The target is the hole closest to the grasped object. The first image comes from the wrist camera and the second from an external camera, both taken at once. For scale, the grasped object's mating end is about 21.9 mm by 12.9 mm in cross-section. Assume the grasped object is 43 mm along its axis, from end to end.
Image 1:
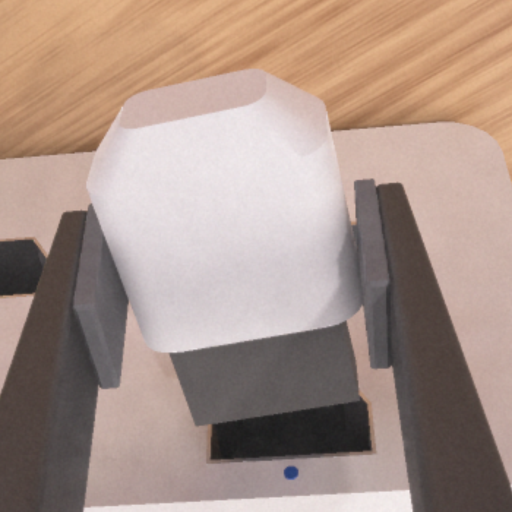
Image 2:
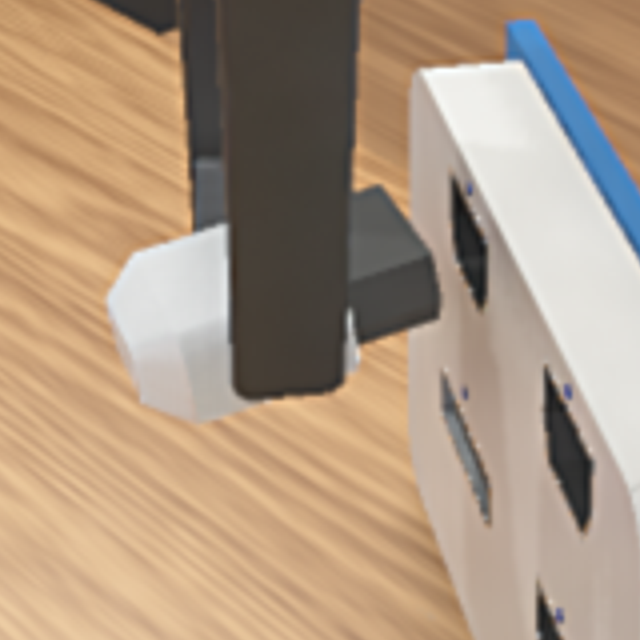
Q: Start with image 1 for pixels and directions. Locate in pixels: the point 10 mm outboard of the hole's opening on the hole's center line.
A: (283, 372)
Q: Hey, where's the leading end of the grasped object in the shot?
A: (277, 381)
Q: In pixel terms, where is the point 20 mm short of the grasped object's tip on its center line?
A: (242, 263)
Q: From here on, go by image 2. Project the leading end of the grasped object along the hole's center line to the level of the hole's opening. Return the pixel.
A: (470, 249)
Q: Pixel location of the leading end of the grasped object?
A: (414, 255)
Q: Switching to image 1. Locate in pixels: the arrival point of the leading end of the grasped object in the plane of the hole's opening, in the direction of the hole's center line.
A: (282, 417)
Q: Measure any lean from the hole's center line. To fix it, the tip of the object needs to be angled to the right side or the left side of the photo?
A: It needs to be angled to the left side.
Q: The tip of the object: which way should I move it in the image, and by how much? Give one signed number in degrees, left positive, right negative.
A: 6°
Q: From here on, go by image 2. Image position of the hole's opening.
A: (468, 246)
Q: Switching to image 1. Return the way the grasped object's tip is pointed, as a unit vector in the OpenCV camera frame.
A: [0.24, 0.81, 0.53]
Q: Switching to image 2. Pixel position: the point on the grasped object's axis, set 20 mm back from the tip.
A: (282, 299)
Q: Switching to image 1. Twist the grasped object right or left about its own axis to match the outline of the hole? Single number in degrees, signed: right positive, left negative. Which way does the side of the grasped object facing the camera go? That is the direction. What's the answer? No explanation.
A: -1
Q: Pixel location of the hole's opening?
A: (289, 416)
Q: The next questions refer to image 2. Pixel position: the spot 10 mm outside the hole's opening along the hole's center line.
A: (400, 253)
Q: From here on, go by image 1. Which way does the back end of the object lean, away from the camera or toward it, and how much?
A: Away from the camera, 11 degrees.
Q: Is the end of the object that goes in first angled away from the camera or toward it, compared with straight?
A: toward
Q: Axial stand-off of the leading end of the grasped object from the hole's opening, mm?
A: 8.1 mm
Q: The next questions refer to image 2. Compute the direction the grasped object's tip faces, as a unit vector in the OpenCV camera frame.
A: [0.95, -0.29, 0.16]
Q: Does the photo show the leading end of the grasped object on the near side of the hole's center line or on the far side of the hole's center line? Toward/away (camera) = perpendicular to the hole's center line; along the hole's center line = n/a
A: near side
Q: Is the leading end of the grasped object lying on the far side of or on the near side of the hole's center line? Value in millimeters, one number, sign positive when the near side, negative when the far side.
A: +0.9
